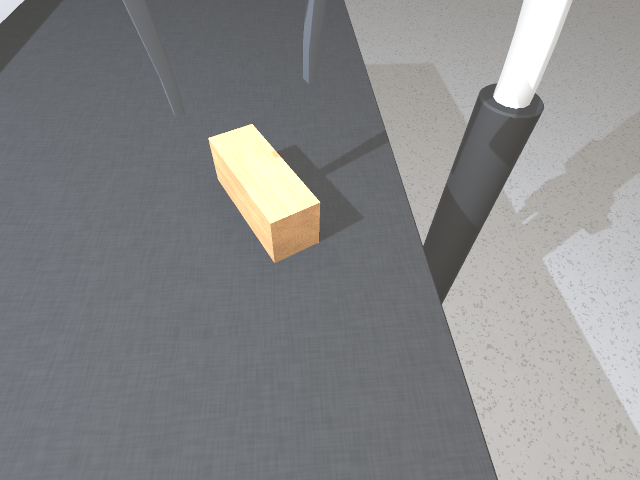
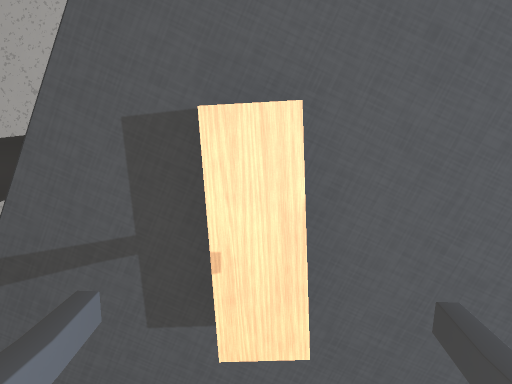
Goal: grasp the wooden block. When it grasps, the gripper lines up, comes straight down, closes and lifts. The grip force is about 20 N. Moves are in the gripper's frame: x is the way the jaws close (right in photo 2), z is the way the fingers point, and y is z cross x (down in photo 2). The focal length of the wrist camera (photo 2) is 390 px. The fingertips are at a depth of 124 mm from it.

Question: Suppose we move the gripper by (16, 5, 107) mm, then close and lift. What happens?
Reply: It's held firmly, and lifts cleanly.

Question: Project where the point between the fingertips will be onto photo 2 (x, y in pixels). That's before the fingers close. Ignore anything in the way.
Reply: (293, 227)

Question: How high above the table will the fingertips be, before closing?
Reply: 34 mm

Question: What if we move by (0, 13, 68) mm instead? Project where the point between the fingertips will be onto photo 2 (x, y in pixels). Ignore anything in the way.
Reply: (266, 265)

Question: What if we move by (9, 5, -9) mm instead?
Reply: (293, 345)

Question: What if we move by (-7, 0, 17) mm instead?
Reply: (245, 286)

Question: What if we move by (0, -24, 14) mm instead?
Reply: (267, 225)

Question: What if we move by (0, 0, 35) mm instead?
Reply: (266, 268)

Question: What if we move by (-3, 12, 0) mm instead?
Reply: (254, 345)

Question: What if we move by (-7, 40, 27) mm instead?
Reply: (246, 367)

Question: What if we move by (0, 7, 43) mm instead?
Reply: (265, 275)
